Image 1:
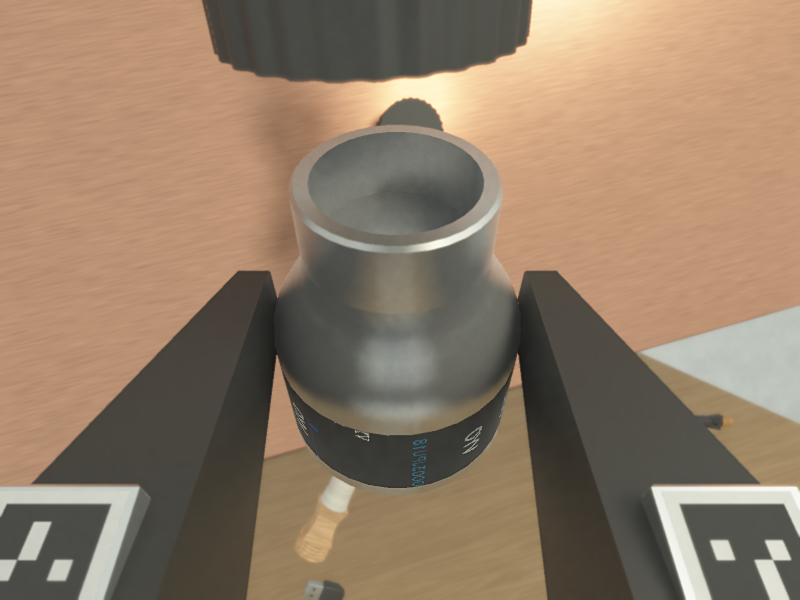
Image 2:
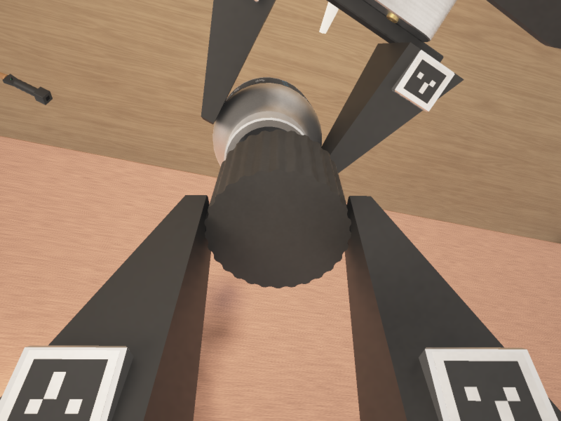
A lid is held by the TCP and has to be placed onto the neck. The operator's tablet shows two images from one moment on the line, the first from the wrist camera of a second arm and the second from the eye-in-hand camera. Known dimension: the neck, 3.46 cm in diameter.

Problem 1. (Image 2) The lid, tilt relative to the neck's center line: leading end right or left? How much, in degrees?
right, 3°

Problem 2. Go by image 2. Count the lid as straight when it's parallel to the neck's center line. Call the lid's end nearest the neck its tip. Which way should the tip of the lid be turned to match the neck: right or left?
Left

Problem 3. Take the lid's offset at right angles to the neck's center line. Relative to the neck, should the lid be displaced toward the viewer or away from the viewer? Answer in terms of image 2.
Toward the viewer

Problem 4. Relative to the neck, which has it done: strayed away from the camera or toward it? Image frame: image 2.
away

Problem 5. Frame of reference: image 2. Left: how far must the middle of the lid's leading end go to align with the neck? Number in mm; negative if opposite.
+2.7

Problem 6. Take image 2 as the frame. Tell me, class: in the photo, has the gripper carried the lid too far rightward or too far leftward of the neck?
It has carried it too far rightward.

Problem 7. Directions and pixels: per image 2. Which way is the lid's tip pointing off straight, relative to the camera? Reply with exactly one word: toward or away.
toward
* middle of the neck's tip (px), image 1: x=395, y=177
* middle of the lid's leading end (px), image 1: x=372, y=35
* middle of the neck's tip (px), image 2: x=268, y=163
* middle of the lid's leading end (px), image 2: x=278, y=187
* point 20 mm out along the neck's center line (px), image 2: x=270, y=181
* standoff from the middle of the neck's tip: 22.2 mm
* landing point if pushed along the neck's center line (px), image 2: x=276, y=166
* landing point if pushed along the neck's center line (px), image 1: x=377, y=179

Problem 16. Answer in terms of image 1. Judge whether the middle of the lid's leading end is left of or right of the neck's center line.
left

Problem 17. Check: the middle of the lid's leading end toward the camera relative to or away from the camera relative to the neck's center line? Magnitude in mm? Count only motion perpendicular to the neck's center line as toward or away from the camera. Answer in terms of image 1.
toward, 0.4 mm

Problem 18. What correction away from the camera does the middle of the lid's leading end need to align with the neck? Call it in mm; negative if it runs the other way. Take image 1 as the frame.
+0.4
